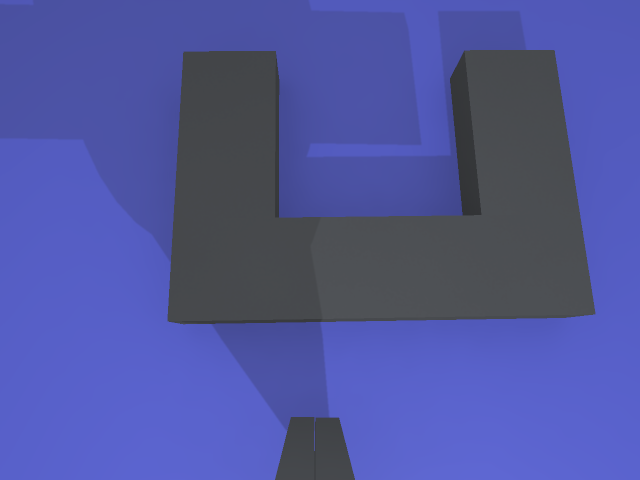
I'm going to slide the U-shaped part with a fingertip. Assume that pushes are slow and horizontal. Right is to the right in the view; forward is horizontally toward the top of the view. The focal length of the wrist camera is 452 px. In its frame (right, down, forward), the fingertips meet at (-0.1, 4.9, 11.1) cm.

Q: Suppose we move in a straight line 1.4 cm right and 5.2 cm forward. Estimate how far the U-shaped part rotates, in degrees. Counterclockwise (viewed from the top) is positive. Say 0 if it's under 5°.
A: 0
